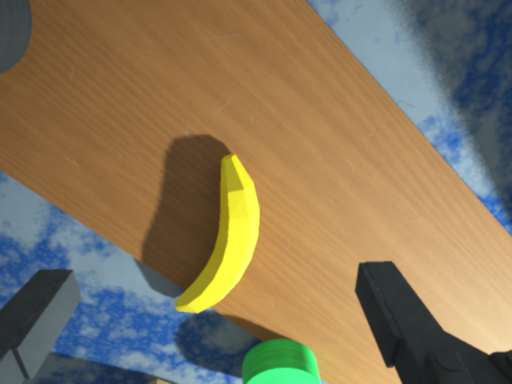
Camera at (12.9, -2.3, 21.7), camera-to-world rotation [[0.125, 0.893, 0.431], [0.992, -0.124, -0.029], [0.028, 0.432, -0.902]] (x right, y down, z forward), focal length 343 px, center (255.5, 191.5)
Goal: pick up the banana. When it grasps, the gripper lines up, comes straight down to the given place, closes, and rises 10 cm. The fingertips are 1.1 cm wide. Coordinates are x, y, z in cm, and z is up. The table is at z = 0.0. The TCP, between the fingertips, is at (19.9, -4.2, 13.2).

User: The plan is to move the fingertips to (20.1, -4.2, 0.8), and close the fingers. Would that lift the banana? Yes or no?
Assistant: No
